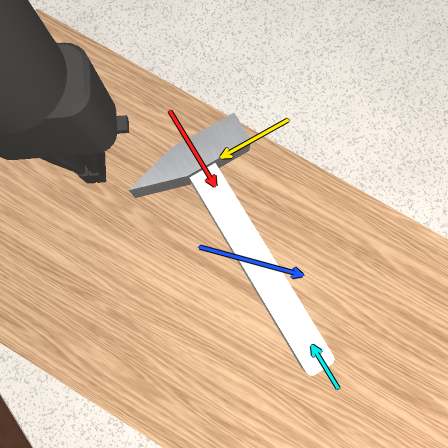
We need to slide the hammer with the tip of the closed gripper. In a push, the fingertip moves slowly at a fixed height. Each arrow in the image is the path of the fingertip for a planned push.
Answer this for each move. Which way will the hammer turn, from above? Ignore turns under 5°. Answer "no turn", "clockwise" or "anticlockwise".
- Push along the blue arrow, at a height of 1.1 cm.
anticlockwise
